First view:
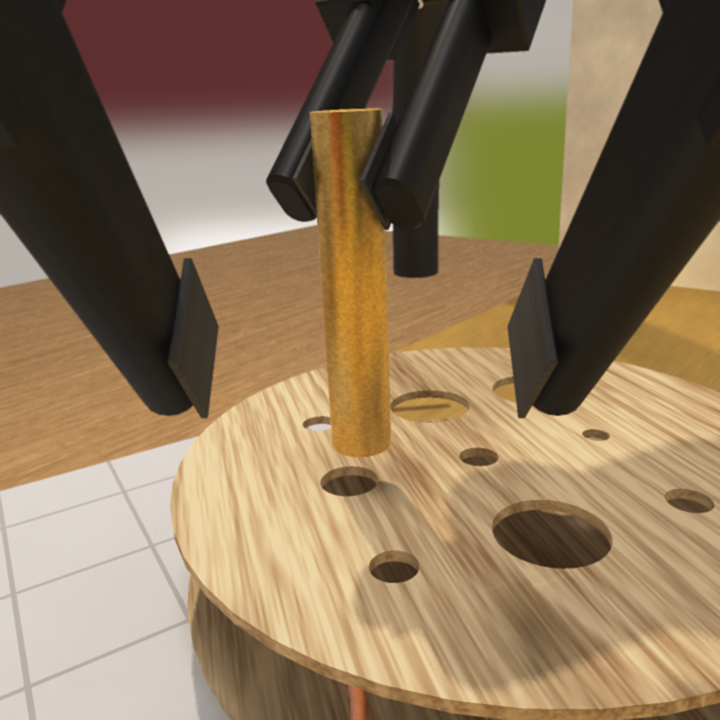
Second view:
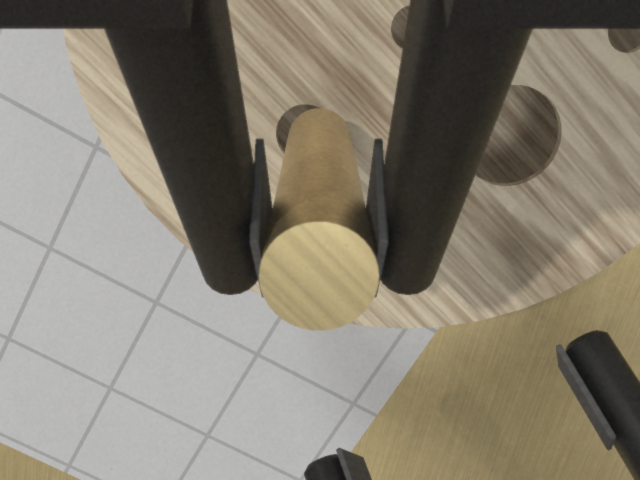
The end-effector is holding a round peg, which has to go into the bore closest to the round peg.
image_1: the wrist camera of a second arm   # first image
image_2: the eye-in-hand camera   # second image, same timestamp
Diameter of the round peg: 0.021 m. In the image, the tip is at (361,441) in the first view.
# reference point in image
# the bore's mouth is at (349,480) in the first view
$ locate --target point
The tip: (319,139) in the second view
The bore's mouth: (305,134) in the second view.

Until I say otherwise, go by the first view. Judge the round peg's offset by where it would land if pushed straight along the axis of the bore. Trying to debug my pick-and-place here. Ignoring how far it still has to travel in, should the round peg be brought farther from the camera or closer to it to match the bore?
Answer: Farther
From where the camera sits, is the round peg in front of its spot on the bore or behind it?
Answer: in front
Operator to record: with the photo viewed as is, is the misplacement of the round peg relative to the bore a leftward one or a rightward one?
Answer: Rightward
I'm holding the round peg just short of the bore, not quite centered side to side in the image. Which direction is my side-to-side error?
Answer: Rightward.
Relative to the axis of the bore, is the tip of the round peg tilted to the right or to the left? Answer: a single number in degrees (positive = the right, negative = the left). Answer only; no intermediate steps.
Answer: -0.1
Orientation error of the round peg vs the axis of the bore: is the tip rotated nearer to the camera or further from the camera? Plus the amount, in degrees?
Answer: further, 2.9 degrees
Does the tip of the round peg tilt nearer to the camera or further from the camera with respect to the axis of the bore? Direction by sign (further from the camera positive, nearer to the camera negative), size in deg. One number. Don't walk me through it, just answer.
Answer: 2.9
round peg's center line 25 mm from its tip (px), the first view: (358,377)
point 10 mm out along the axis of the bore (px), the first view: (347,456)
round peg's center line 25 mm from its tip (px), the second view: (319,158)
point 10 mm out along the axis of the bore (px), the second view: (304,139)
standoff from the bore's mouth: 16.5 mm
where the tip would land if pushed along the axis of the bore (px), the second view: (320,131)
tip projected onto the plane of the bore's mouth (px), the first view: (363,482)
